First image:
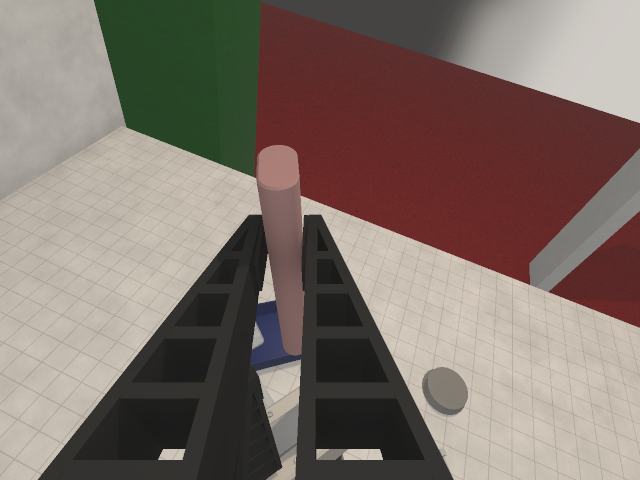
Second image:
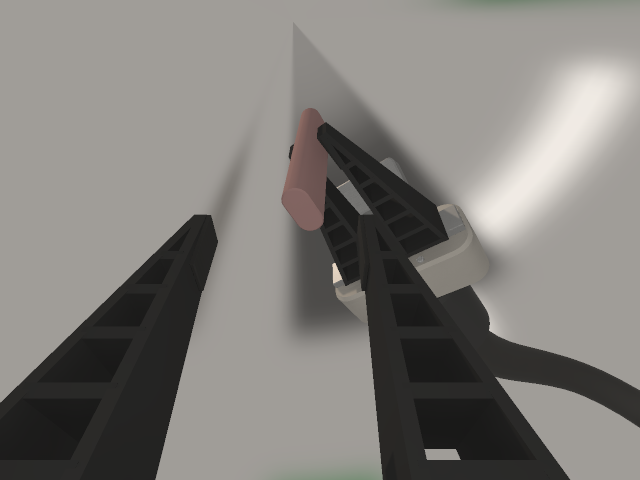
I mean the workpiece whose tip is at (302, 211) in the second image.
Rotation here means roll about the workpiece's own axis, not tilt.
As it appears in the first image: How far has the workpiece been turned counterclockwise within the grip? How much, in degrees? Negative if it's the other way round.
6
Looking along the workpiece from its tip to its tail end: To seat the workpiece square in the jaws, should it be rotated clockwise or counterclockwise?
counterclockwise
